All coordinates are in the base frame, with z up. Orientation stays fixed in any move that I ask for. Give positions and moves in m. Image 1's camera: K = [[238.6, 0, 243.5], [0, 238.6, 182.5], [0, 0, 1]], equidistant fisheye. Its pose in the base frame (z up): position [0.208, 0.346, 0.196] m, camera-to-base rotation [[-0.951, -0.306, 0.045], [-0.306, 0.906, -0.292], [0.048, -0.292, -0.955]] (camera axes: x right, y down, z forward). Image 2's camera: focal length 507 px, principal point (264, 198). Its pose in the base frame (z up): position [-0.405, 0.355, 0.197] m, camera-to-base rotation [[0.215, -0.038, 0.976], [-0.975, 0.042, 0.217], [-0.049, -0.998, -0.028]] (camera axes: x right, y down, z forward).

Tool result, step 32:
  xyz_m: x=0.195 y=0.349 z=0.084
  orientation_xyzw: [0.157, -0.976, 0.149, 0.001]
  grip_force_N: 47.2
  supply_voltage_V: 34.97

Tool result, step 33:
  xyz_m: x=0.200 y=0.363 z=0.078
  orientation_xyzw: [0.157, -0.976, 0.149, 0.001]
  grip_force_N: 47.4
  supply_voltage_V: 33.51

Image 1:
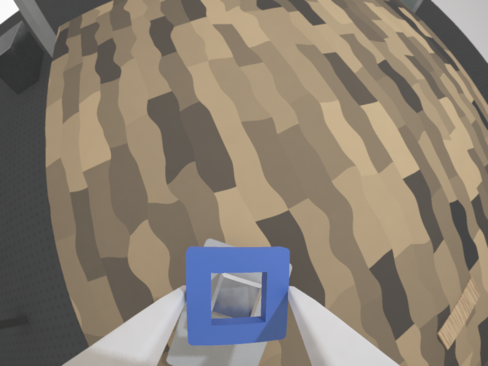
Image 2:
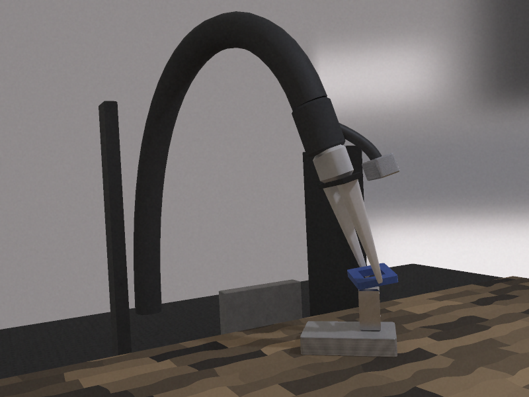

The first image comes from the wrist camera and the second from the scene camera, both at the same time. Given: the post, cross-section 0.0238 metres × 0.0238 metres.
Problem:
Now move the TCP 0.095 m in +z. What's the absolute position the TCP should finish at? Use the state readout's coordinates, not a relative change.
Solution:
x=0.200 y=0.363 z=0.173
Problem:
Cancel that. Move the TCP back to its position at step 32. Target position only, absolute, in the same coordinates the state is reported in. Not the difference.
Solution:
x=0.195 y=0.349 z=0.084
